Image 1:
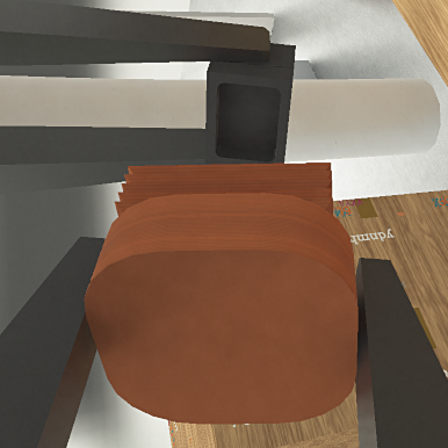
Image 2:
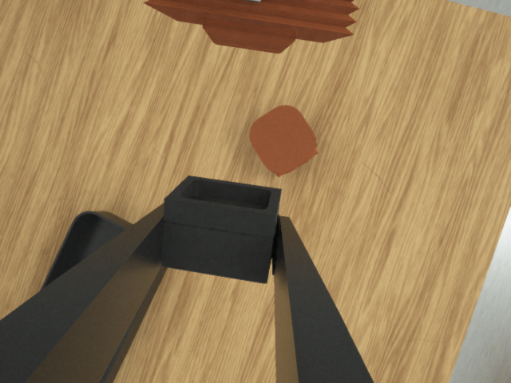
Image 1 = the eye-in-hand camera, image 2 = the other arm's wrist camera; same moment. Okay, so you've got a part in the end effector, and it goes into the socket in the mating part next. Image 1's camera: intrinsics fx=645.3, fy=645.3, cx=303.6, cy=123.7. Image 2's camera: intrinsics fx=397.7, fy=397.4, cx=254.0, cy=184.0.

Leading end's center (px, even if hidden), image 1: (241, 228)
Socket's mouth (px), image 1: (246, 123)
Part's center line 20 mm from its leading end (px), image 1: (233, 290)
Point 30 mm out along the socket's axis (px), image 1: (235, 184)
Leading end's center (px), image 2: (247, 48)
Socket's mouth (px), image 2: (227, 193)
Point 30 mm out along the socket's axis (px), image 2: (236, 102)
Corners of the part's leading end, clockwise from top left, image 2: (212, 42), (281, 52), (278, 53), (217, 44)
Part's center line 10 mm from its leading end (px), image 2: (252, 13)
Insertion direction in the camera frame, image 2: [-0.11, 0.94, 0.31]
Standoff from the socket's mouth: 0.0460 m
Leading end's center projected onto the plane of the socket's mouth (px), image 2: (233, 190)
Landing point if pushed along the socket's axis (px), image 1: (257, 128)
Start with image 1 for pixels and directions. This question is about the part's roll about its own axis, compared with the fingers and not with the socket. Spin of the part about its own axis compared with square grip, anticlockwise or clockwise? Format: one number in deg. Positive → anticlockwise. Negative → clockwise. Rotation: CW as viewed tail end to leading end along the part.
7
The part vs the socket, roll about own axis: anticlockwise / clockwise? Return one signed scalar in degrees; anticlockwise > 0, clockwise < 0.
7
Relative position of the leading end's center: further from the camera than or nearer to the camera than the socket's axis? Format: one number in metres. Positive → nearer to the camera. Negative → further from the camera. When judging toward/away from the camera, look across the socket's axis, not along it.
-0.0010
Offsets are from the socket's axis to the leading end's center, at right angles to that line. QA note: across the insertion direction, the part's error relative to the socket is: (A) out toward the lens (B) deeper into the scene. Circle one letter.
B
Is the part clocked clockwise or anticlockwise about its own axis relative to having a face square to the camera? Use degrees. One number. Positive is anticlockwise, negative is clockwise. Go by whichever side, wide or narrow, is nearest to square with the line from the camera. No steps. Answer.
10
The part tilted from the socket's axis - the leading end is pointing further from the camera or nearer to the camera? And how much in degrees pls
1 deg nearer
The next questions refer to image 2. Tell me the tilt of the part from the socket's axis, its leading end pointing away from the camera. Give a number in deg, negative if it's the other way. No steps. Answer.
-1
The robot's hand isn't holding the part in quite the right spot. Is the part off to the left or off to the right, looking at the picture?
It's off to the right.
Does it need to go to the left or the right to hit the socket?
left
